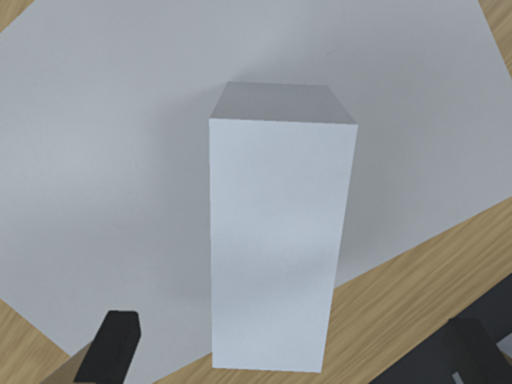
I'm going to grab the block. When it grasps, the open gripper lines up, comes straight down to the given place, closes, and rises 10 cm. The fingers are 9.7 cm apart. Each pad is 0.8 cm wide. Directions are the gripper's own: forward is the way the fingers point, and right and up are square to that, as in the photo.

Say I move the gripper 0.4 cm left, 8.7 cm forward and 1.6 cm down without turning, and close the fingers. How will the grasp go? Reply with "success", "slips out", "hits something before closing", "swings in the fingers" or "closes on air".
success

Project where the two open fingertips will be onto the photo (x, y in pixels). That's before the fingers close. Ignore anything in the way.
[183, 229] and [364, 233]

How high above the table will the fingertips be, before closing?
5.9 cm

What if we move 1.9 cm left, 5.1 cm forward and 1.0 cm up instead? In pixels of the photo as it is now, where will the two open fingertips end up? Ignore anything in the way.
[127, 217] and [353, 222]

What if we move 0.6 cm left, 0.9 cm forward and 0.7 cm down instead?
[132, 318] and [411, 324]

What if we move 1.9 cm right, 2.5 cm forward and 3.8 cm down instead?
[212, 350] and [445, 356]

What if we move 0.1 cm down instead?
[141, 326] and [443, 332]

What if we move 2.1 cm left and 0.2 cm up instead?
[75, 317] and [378, 324]

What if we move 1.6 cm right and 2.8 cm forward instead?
[202, 271] and [455, 276]

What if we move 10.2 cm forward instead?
[193, 190] and [368, 193]

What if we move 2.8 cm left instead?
[55, 321] and [356, 328]
